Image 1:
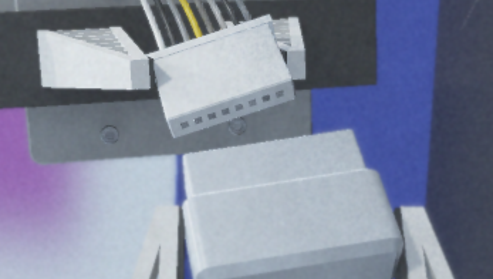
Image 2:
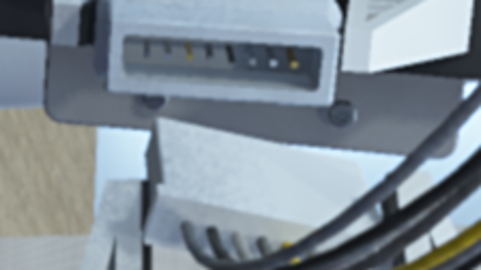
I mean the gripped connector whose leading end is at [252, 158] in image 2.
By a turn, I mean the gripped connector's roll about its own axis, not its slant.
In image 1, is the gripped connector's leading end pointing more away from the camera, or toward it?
Toward
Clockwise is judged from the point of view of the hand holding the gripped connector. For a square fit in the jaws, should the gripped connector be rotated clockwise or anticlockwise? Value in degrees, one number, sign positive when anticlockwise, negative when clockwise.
16
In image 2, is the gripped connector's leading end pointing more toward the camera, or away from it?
Away
